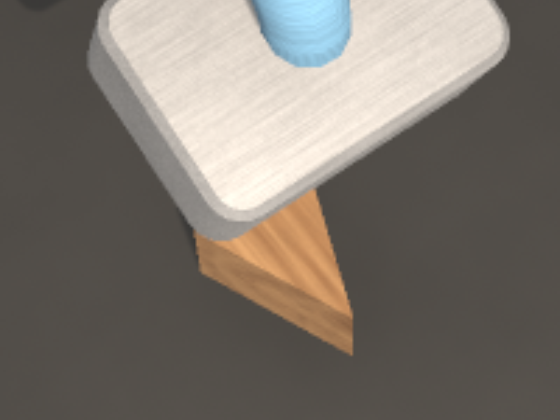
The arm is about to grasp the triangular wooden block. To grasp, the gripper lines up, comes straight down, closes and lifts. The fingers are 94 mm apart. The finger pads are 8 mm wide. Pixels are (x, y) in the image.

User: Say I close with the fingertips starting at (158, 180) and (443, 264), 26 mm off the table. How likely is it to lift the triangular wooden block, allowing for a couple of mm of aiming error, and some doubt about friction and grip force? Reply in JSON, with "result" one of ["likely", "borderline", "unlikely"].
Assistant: {"result": "borderline"}
